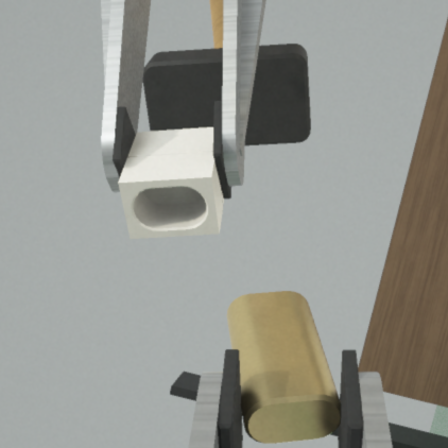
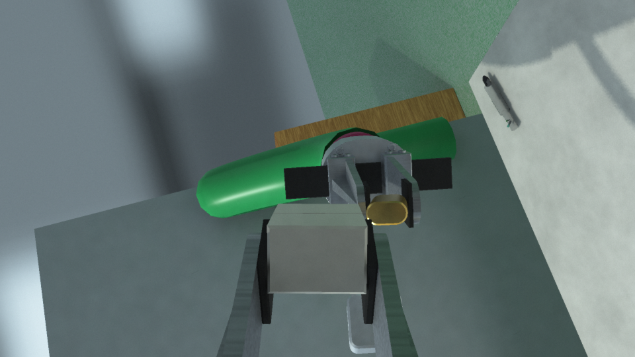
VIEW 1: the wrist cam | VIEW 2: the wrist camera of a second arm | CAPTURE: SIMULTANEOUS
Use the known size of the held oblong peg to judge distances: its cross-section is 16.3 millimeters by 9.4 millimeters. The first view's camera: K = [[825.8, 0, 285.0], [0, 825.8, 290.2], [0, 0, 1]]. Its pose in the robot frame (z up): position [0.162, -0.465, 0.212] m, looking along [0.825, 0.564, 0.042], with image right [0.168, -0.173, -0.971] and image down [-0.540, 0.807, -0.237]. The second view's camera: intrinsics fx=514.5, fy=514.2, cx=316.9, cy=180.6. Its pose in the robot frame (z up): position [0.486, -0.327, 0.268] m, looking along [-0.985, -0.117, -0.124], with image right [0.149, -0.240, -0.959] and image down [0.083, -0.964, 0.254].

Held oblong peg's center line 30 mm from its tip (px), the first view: [290, 406]
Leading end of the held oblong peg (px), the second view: [386, 213]
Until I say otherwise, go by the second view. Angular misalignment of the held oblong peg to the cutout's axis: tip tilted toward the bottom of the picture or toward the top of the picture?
Up
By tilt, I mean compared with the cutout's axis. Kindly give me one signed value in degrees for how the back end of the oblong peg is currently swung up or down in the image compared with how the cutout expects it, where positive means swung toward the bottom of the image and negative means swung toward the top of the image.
+4°
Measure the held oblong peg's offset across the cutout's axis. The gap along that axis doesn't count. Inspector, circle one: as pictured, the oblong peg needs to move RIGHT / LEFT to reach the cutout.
Left
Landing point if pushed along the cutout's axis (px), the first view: [273, 187]
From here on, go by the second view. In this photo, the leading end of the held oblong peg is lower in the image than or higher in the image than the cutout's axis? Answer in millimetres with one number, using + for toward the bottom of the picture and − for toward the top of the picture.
+4
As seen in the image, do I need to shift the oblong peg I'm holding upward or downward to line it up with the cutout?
upward
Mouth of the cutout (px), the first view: [169, 208]
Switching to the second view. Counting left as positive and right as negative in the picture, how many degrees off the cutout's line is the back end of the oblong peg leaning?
-9°
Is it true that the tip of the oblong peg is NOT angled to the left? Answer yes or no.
no
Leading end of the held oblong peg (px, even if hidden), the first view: [267, 311]
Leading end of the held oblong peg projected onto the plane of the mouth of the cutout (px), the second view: [408, 246]
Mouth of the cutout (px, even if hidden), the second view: [318, 231]
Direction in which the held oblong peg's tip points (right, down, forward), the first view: [-0.14, -0.50, 0.85]
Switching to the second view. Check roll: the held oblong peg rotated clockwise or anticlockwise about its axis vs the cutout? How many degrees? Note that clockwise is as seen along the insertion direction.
Clockwise, 4°
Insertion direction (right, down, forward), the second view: [-0.01, 0.12, -0.99]
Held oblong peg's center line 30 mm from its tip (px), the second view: [388, 205]
